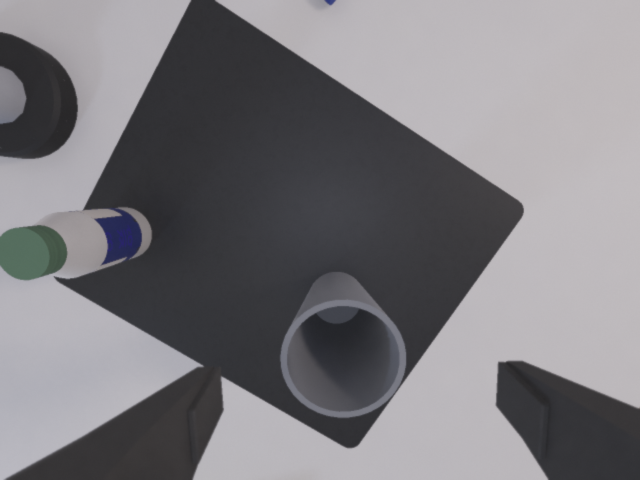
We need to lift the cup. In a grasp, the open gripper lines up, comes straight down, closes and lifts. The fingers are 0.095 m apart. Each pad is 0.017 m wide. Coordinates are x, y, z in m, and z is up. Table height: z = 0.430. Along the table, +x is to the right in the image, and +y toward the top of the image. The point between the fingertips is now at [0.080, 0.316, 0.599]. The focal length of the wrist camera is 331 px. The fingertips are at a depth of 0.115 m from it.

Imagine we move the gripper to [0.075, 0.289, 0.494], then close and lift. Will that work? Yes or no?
Yes

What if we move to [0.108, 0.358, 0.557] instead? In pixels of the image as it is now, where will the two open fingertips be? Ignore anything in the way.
[308, 248] and [518, 243]

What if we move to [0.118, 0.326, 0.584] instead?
[330, 343] and [578, 338]

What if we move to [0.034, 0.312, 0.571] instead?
[139, 358] and [355, 354]

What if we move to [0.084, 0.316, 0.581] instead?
[245, 362] and [482, 357]

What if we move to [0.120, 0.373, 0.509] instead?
[331, 211] and [492, 207]

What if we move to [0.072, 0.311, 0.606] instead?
[193, 414] and [481, 409]

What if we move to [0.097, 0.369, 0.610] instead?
[262, 242] and [591, 234]
